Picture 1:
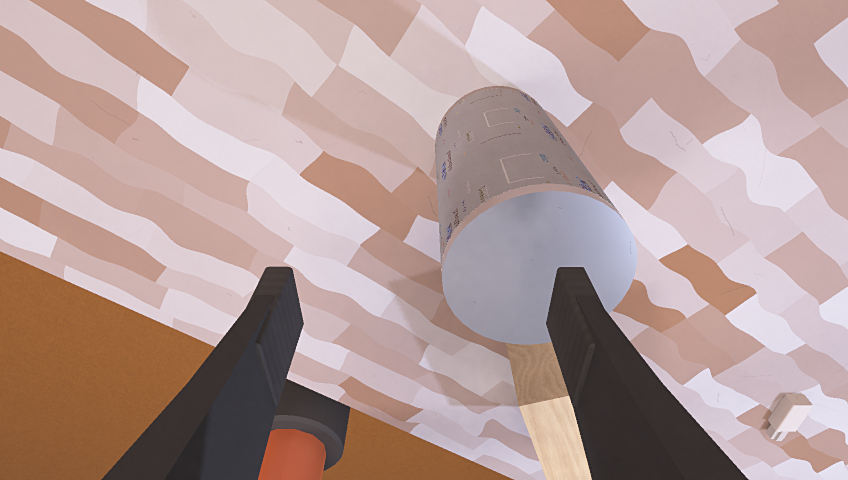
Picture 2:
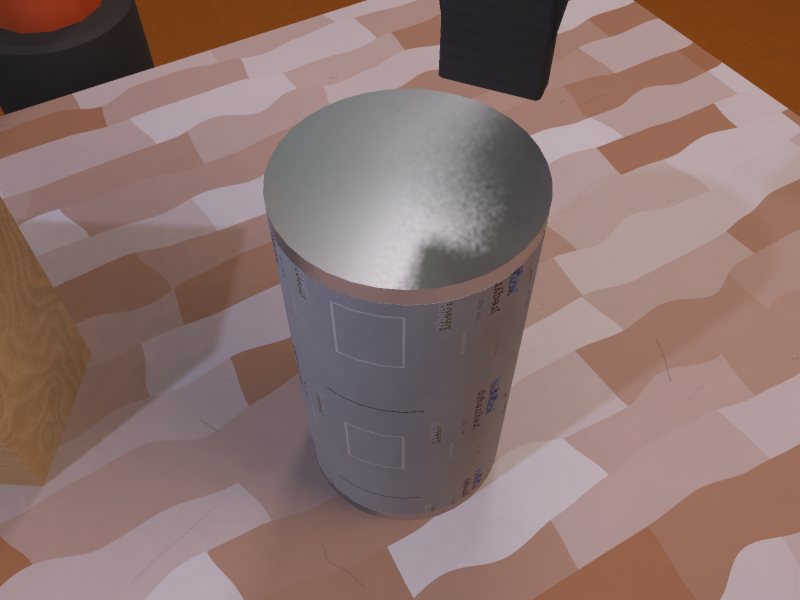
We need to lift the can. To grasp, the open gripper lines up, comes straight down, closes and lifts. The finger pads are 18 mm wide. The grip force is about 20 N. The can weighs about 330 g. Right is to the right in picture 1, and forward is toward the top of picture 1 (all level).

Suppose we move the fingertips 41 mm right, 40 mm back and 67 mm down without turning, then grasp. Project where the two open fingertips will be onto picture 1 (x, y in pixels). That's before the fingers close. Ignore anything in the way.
(441, 265) and (593, 265)

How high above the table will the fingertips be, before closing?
85 mm

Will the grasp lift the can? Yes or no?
Yes

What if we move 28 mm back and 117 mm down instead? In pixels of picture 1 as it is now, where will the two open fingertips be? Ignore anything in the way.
(360, 190) and (489, 190)

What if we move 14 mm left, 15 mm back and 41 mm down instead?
(294, 253) and (479, 253)
